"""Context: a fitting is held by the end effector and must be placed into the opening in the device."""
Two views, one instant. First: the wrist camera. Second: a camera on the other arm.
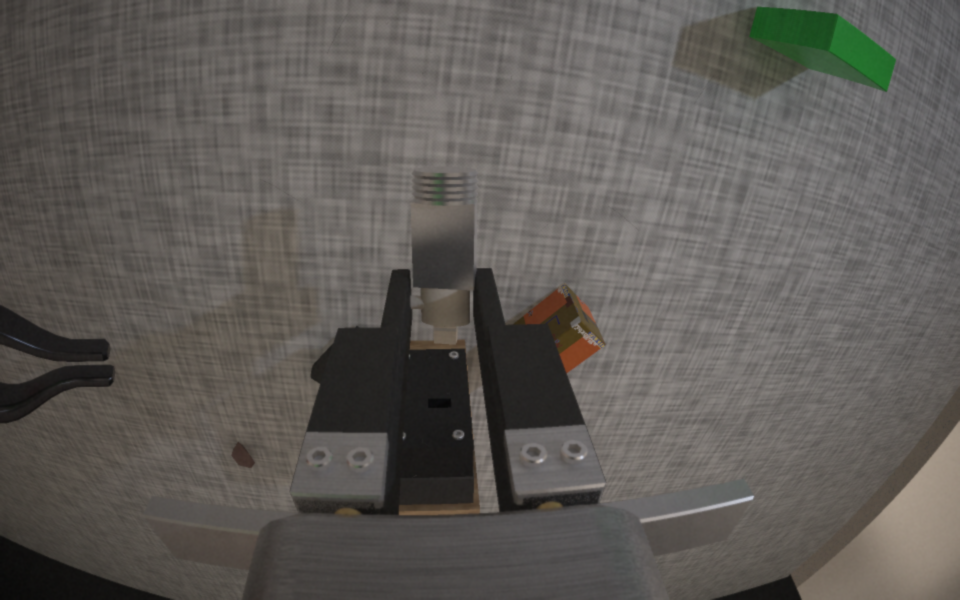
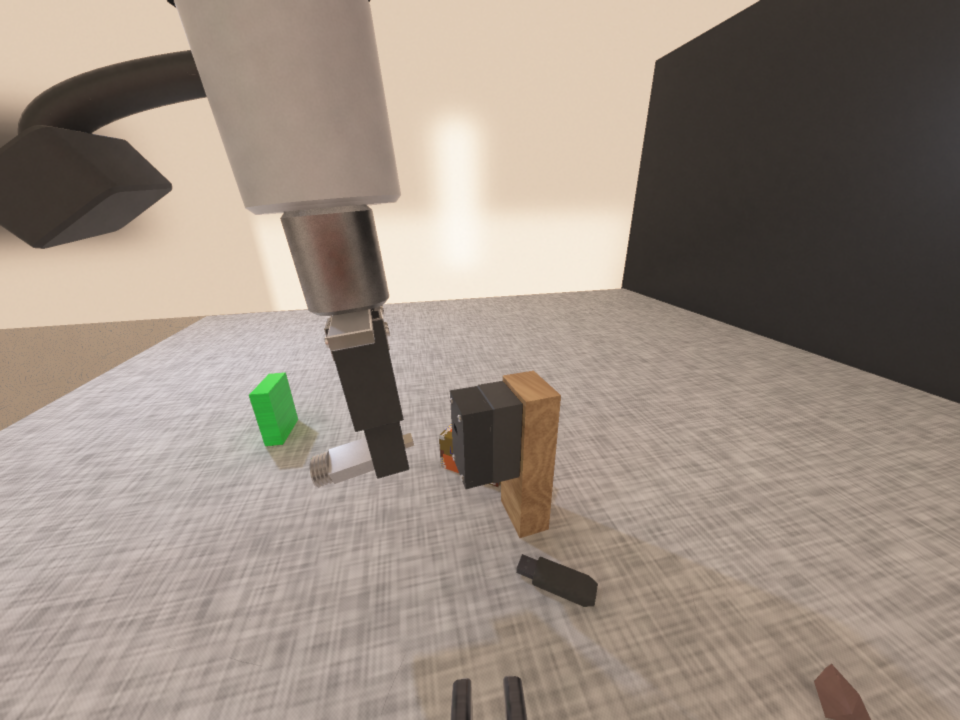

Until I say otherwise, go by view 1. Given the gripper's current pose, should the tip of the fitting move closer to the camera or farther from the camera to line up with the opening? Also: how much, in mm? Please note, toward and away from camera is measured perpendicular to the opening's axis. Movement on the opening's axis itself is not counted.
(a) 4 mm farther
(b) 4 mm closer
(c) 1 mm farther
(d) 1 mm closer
b

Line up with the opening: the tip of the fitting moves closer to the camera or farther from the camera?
closer

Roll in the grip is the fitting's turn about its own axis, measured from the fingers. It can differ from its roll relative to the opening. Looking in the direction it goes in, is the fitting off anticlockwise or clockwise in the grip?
clockwise

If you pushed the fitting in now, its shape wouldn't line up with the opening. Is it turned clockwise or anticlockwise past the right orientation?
It's turned clockwise past it.

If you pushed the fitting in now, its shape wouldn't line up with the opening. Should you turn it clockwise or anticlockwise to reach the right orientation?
Turn it anticlockwise.

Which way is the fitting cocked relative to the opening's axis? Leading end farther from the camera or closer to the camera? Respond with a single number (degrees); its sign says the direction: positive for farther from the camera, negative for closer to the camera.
-9

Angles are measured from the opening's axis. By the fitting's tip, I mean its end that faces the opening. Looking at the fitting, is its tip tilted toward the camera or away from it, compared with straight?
toward
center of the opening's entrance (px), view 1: [439, 403]
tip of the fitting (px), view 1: [445, 341]
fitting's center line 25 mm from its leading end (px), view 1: [445, 278]
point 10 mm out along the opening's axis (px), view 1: [438, 385]
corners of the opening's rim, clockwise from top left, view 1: [428, 398], [451, 398], [451, 407], [428, 408]
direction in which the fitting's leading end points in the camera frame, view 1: [-0.02, 0.92, 0.40]
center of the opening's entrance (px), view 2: [455, 428]
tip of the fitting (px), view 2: [412, 438]
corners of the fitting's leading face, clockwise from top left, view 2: [410, 432], [412, 436], [414, 445], [412, 441]
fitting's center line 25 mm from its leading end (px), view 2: [375, 451]
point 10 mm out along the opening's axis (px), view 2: [441, 431]
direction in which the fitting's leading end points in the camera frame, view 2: [0.94, -0.28, 0.21]
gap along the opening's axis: 29 mm
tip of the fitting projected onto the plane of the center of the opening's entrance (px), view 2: [454, 430]
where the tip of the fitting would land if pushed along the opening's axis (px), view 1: [447, 396]
